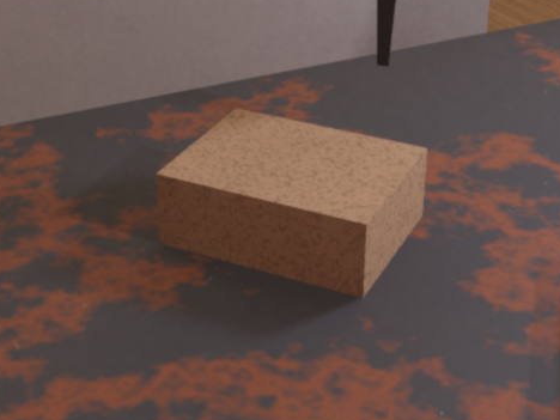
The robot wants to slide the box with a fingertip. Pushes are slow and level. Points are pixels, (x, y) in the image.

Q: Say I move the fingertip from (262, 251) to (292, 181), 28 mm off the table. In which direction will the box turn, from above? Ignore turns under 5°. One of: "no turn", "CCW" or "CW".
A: no turn
